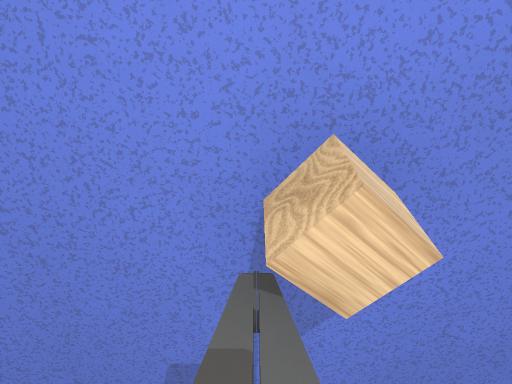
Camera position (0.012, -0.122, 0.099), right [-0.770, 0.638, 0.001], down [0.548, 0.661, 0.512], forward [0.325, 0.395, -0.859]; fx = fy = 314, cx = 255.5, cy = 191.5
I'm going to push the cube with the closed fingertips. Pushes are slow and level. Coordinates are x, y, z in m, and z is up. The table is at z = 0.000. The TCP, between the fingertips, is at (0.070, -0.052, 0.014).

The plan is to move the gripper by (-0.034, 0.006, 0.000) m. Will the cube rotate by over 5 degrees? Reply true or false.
true

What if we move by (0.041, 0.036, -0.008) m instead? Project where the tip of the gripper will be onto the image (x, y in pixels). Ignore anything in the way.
(238, 349)

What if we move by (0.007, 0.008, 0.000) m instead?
(255, 301)

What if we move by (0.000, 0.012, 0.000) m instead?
(276, 299)

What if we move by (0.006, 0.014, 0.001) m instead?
(267, 309)

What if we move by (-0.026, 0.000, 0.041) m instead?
(341, 363)
